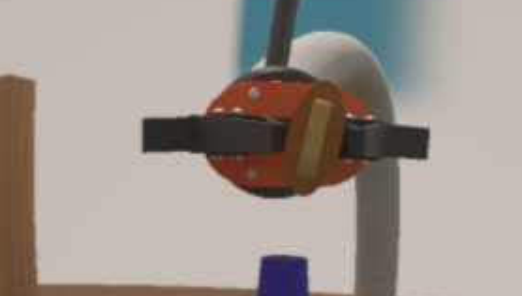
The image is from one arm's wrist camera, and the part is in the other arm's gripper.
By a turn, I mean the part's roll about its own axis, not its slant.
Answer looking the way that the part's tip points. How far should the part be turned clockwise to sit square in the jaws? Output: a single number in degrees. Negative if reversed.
10
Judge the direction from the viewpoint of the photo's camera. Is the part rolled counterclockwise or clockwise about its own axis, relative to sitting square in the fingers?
Clockwise
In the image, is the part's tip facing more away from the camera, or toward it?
Toward
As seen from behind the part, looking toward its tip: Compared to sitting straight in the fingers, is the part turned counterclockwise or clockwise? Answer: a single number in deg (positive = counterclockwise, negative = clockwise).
10
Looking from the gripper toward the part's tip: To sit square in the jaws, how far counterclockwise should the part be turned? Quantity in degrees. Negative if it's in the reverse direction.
-10
